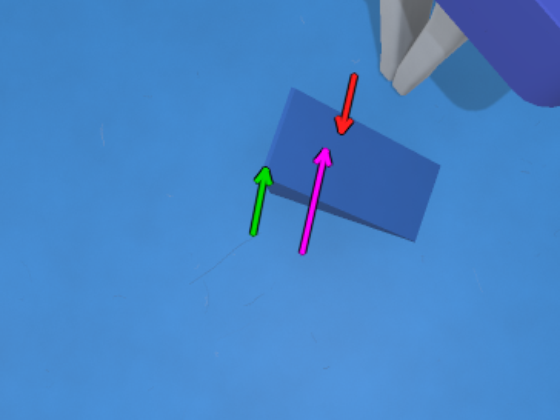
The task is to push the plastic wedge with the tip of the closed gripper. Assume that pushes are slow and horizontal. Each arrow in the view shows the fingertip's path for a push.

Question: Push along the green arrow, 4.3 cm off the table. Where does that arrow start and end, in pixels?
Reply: From (253, 233) to (265, 169)

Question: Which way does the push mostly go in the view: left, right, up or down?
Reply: up

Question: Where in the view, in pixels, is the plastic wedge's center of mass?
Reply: (334, 166)

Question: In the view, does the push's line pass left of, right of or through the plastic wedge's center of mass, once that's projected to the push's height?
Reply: Left of it

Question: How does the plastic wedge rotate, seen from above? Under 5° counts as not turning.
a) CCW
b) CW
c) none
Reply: b
